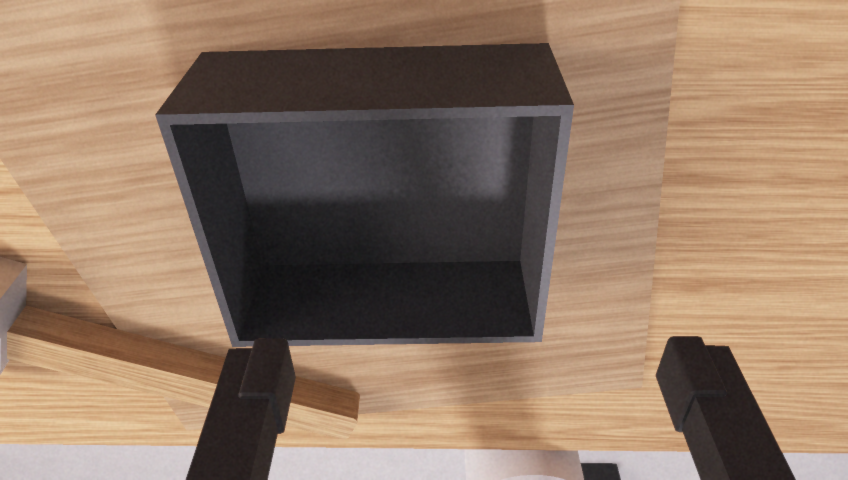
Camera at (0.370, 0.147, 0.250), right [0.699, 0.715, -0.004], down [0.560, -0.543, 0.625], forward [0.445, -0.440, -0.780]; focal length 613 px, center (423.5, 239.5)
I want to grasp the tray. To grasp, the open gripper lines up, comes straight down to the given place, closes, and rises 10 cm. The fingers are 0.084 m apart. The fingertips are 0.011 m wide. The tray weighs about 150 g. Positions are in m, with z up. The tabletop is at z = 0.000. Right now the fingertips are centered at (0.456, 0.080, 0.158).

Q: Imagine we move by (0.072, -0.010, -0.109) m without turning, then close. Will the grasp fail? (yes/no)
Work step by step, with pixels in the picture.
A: Open fingertips: (455, 251) and (652, 249)
Their height above the table: 0.049 m
Way in: clear.
The fingers overlap it by 0.008 m from their tips.
Width at the pads: 0.004 m
Once gripped, the pads press on it head-on.
Weight: about 150 g
Center of mass: (381, 194), 0.072 m horizontally from the middle of where it's gripped
The pads can hold that.
Answer: no
